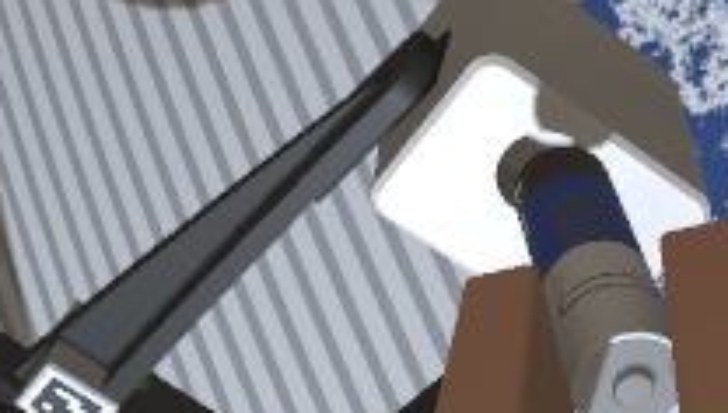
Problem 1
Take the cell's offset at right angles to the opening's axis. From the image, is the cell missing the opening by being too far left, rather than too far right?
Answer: No
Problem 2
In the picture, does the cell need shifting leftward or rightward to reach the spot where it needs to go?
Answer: It needs shifting leftward.
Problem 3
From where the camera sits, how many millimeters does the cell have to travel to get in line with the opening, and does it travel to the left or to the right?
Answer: 2.5 mm, to the left
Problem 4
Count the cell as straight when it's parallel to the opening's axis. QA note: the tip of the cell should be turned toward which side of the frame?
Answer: Right
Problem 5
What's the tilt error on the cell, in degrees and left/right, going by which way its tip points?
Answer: 7° left
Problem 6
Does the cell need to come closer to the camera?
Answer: No.
